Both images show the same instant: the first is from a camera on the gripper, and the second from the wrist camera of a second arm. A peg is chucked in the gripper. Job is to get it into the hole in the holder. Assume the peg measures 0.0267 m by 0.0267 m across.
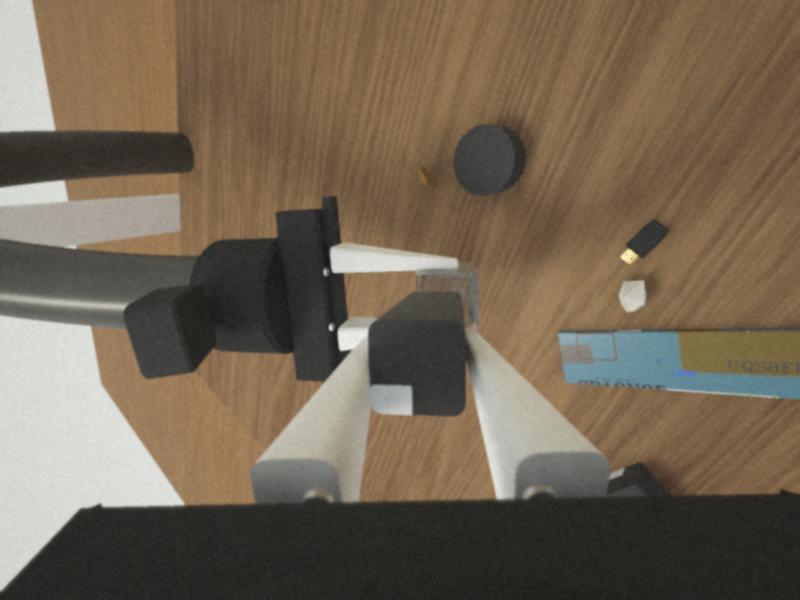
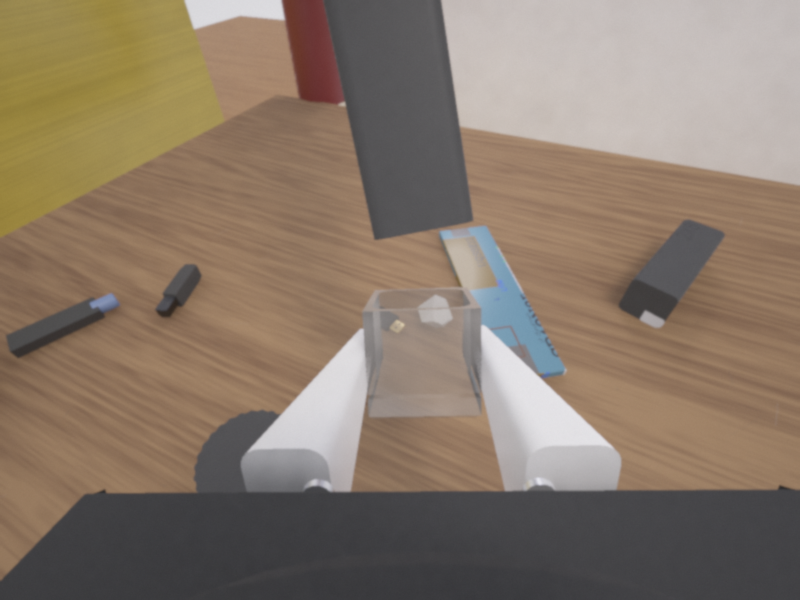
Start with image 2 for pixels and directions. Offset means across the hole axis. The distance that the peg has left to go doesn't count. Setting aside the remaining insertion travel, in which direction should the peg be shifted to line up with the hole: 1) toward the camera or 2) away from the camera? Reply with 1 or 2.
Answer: 2
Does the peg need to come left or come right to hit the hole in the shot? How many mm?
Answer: Left, 1.3 mm
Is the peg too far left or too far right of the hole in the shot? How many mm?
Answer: Right, 1.3 mm
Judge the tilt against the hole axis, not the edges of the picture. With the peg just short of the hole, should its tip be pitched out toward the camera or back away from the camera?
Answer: Out toward the camera
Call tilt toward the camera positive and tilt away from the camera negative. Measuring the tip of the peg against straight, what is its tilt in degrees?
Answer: -4°
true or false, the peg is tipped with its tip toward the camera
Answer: false
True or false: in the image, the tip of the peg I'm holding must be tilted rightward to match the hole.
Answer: False
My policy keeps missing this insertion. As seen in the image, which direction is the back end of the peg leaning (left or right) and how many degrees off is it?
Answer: Left, 9 degrees
